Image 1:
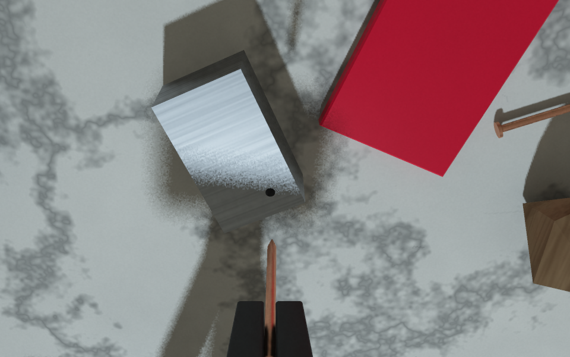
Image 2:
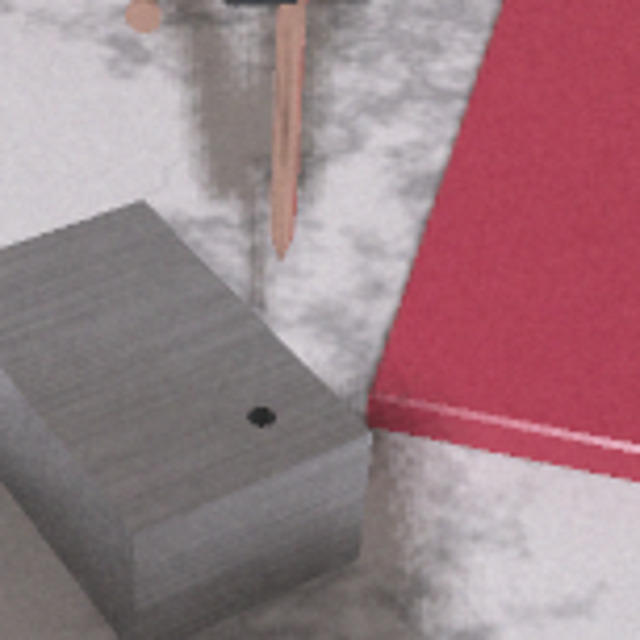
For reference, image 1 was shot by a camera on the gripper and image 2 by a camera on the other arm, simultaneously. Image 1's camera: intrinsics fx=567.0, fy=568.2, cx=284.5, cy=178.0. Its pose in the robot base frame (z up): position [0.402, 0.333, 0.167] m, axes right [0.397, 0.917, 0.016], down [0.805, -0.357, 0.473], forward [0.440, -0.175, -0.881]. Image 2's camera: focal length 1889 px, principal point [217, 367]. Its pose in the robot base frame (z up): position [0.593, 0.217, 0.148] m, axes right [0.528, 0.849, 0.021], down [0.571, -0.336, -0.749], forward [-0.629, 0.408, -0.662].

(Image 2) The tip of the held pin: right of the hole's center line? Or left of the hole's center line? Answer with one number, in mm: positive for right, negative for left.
1.0
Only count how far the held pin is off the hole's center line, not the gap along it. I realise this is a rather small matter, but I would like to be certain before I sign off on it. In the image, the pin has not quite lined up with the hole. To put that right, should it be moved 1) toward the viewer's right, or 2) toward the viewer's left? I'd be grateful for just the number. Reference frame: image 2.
2
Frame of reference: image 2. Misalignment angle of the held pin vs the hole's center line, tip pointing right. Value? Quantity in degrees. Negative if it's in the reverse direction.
0.5
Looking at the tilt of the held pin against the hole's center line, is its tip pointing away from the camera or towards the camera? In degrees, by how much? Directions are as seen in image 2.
0.0°
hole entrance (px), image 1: [270, 192]
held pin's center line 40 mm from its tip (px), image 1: [269, 349]
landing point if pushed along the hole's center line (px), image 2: [271, 431]
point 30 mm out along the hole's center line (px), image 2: [273, 175]
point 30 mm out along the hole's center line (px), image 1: [269, 250]
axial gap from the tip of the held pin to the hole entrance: 21.8 mm
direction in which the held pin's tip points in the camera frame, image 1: [-0.01, -0.47, 0.88]
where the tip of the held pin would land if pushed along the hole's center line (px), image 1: [272, 198]
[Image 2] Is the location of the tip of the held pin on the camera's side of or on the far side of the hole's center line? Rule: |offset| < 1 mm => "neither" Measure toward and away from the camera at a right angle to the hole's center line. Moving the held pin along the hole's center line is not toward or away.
camera's side
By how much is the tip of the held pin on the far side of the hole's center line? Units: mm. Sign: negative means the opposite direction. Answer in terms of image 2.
-2.1
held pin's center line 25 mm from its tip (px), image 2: [290, 27]
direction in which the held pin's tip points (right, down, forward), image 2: [-0.01, 0.75, 0.66]
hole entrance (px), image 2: [261, 417]
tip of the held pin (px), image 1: [272, 239]
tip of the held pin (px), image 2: [280, 261]
